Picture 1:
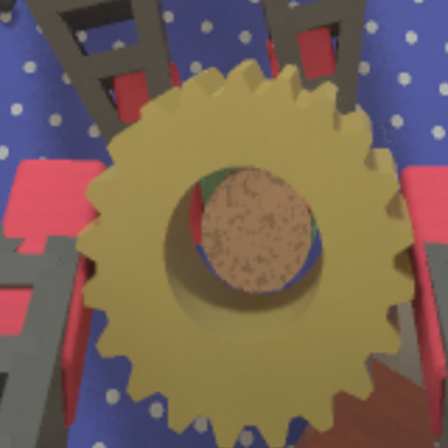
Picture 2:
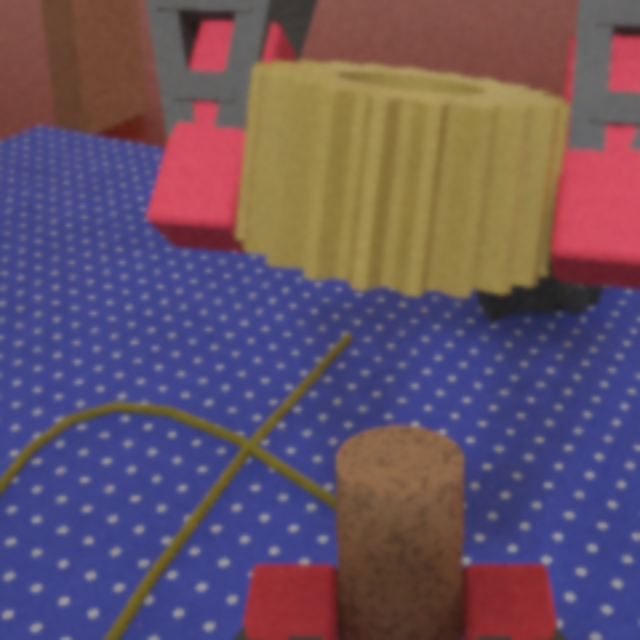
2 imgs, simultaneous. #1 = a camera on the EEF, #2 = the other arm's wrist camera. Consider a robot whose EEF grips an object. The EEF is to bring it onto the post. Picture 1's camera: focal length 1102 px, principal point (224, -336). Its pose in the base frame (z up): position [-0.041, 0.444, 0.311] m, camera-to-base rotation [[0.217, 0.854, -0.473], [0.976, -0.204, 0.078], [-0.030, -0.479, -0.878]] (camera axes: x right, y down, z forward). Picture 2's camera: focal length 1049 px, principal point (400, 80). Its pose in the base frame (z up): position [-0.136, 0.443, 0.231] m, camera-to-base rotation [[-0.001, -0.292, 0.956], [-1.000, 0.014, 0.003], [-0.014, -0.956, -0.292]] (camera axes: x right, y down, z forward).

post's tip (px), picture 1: (256, 229)
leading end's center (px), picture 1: (257, 216)
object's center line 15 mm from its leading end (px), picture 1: (243, 250)
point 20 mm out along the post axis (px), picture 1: (257, 244)
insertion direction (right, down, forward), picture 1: [0.02, 0.40, 0.92]
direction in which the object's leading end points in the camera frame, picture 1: [0.11, 0.28, 0.95]
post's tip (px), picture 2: (400, 459)
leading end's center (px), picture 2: (392, 246)
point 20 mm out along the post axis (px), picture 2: (400, 275)
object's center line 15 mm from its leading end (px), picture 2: (410, 90)
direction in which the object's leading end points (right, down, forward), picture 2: [-0.11, 0.99, 0.10]
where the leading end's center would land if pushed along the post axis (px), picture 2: (392, 474)
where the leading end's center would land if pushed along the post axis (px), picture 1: (257, 203)
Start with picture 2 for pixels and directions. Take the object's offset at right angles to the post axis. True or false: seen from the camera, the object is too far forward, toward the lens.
True
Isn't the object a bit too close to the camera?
Yes
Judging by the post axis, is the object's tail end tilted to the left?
no
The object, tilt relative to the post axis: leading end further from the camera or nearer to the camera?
nearer
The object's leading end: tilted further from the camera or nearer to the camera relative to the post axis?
nearer
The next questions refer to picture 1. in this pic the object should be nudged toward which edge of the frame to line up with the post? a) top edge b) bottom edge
b
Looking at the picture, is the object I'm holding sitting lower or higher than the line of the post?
higher
